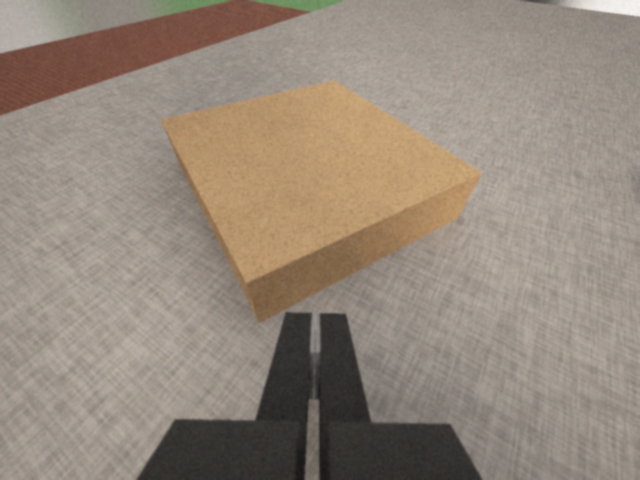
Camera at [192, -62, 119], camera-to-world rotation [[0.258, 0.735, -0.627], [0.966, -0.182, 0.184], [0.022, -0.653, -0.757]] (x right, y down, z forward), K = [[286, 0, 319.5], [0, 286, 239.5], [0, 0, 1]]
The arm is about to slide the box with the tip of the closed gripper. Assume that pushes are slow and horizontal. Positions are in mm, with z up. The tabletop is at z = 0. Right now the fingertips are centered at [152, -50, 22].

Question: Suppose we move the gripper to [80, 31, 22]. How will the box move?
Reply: It slides, and turns counterclockwise by about 20° (seen from above).

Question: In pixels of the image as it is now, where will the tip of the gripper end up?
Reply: [423, 176]

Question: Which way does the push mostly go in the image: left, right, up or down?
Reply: up
